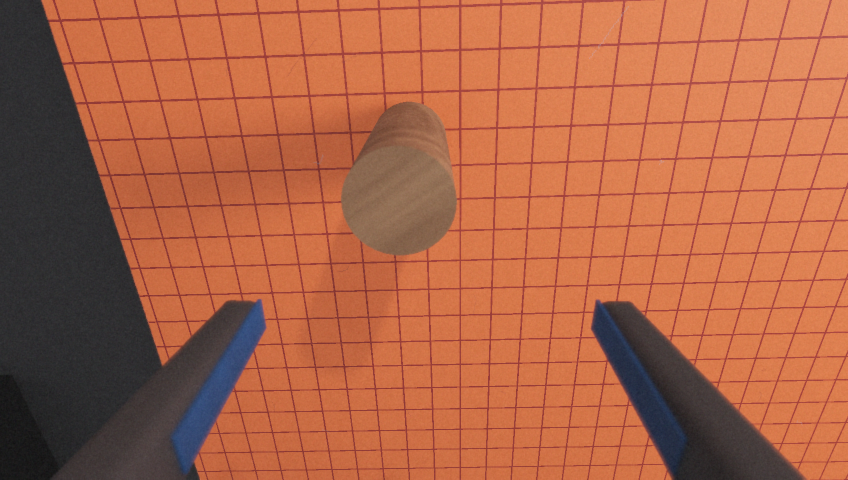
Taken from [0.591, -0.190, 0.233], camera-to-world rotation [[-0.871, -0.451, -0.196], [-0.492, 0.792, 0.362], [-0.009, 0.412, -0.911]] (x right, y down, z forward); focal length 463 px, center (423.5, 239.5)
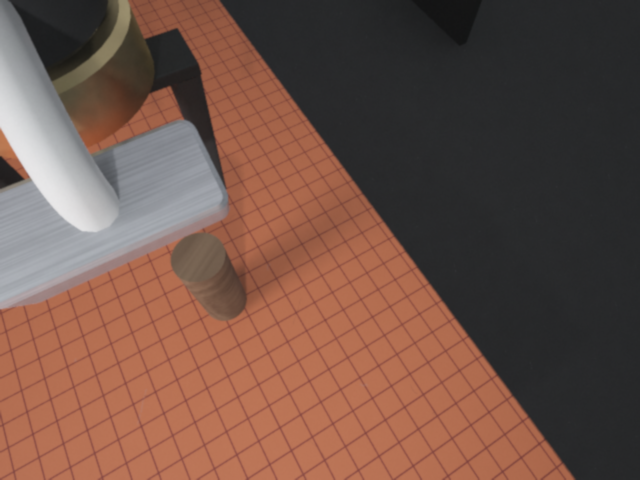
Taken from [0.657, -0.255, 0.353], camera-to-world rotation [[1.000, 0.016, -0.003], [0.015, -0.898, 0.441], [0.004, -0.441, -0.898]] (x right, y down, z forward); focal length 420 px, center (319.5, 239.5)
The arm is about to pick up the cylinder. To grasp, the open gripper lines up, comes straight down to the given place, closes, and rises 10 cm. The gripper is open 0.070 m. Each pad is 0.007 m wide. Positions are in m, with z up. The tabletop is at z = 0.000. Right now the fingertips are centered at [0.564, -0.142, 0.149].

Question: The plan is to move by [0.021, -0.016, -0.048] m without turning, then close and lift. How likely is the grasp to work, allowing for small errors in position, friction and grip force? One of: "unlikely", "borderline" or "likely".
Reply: unlikely
